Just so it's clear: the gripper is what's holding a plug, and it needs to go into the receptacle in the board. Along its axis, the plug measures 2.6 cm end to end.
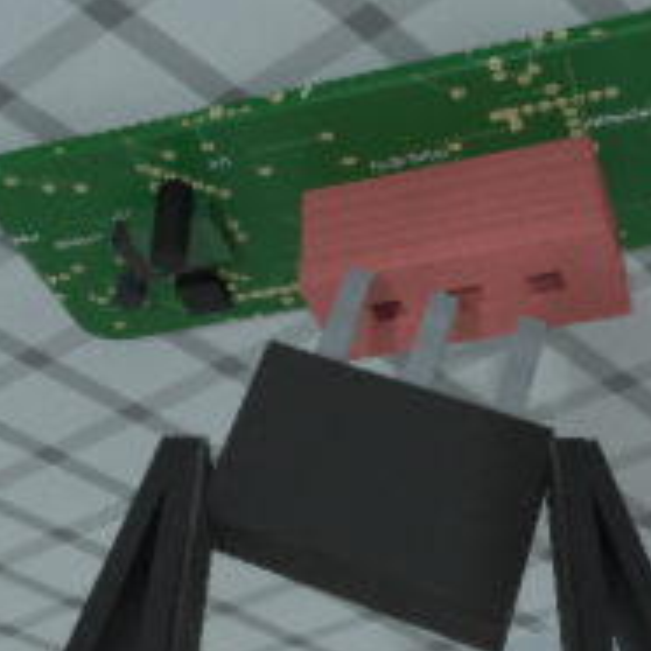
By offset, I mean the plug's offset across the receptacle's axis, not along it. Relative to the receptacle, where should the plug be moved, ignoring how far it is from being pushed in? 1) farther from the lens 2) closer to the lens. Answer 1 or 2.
1
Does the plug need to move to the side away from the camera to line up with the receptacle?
Yes
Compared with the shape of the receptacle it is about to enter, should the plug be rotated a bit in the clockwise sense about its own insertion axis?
No
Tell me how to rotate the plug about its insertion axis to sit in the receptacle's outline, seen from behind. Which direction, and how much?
Counterclockwise, 14 degrees
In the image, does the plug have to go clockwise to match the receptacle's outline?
No.
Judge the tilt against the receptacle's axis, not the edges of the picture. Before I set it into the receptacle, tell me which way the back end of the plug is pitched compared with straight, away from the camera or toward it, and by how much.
Away from the camera by 4°
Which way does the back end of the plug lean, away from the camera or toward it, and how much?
Away from the camera, 4 degrees.
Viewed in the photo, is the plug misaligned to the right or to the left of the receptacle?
Left
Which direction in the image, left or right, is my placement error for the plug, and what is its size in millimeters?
Left, 2.0 mm
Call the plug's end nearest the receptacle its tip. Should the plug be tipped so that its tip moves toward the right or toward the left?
Its tip should move toward the left.
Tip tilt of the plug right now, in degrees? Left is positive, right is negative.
-21°
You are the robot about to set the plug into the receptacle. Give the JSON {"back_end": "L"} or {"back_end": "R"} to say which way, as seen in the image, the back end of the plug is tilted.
{"back_end": "L"}
